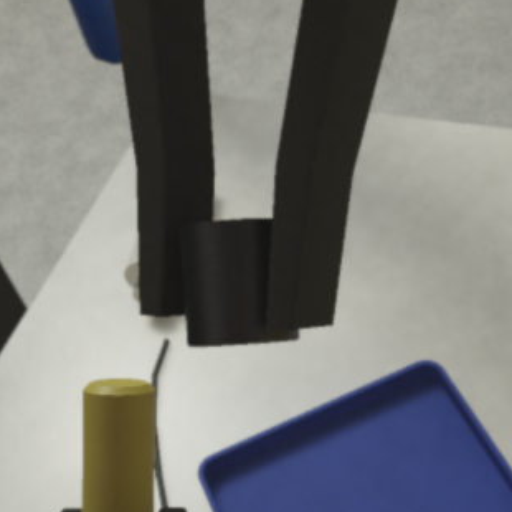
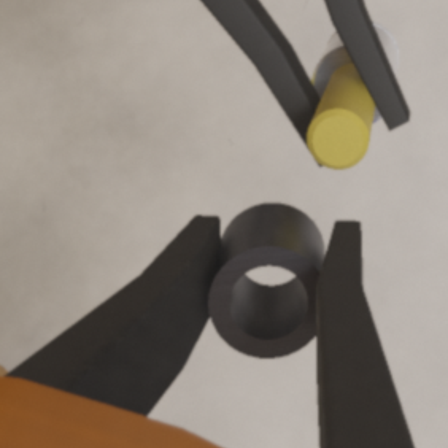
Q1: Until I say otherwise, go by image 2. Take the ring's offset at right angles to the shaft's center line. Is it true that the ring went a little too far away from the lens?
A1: Yes

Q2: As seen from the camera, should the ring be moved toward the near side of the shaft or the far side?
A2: near

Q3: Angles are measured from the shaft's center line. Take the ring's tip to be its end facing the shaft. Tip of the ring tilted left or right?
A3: Left

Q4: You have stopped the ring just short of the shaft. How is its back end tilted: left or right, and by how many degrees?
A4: Right, 7°

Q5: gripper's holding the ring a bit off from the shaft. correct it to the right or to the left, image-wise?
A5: to the right

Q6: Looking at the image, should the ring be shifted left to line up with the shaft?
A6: No
